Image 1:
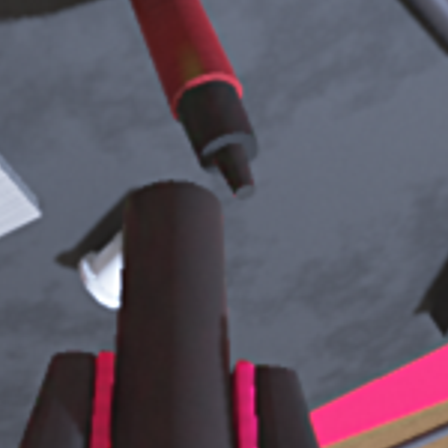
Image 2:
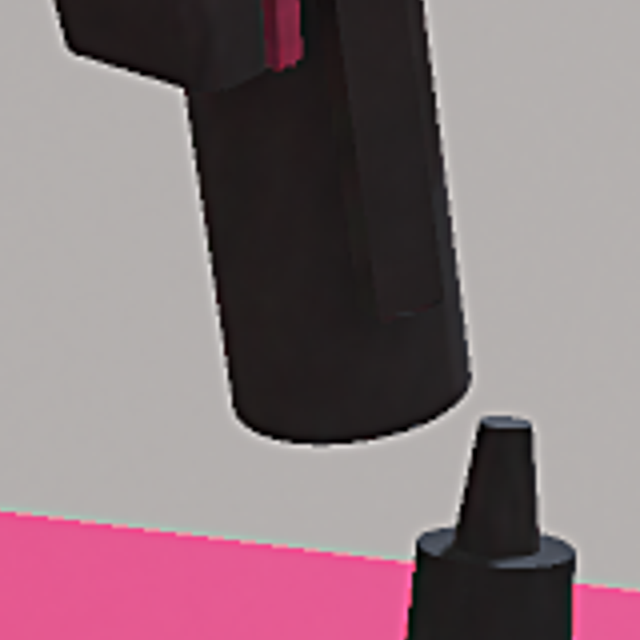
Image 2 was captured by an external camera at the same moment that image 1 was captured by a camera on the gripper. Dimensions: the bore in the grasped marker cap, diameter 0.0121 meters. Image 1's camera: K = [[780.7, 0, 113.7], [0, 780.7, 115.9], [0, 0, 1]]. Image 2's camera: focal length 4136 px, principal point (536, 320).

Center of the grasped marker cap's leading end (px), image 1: (173, 211)
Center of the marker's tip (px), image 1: (245, 192)
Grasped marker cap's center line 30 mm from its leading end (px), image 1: (171, 401)
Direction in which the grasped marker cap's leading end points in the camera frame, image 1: [0.06, -0.69, 0.72]
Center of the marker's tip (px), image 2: (505, 422)
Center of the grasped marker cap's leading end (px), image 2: (352, 395)
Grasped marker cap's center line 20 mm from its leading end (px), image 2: (309, 91)
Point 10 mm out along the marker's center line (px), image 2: (517, 268)
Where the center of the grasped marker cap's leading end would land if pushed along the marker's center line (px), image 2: (349, 442)
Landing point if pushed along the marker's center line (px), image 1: (168, 196)
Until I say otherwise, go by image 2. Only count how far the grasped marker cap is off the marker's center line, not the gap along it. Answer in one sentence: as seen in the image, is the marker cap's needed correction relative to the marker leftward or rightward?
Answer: Its needed correction is rightward.
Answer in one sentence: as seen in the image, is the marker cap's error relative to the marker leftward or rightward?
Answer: Its error is leftward.
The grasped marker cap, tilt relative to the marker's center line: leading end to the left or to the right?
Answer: Right
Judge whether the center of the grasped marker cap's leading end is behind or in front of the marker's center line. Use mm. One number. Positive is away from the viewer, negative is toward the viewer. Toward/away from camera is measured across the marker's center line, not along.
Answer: -9
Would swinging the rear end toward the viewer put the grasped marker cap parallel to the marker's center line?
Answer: No
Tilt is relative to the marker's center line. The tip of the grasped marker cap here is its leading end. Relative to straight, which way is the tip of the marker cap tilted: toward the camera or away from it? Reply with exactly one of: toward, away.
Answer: away
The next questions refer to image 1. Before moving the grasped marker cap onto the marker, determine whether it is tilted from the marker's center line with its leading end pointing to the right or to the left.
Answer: Right
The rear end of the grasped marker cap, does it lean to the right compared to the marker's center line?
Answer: No
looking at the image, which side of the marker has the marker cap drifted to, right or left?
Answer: left
